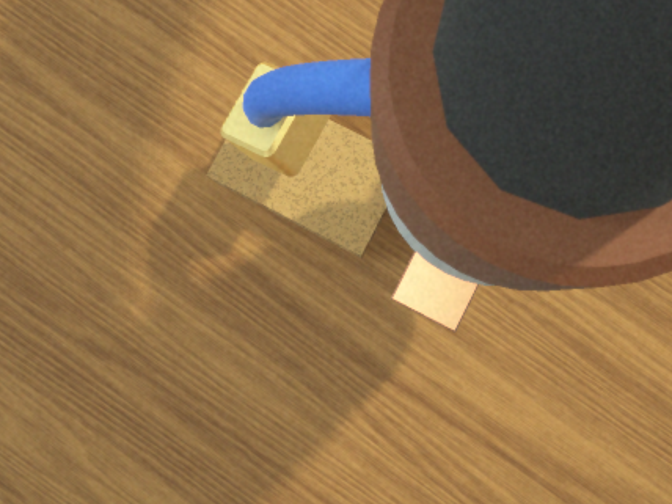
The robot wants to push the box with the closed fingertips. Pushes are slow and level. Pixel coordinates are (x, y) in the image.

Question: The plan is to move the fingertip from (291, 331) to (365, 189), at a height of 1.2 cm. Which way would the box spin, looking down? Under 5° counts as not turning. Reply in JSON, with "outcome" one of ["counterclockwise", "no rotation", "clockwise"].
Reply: {"outcome": "counterclockwise"}
